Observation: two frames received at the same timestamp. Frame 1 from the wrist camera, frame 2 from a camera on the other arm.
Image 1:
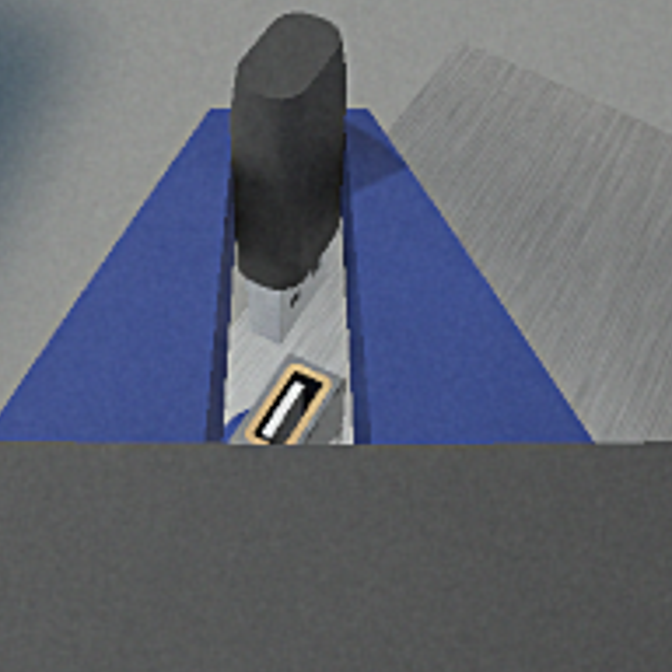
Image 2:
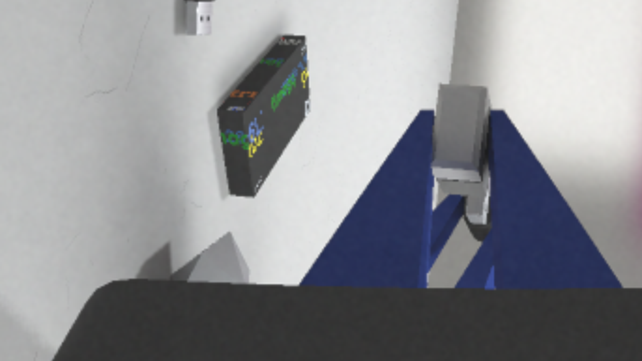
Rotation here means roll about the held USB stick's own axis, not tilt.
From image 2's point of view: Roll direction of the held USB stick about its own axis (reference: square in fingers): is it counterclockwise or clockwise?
counterclockwise

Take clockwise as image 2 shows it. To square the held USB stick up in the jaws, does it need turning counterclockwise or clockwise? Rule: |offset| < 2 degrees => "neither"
clockwise

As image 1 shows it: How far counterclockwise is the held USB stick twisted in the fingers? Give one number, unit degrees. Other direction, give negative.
-29
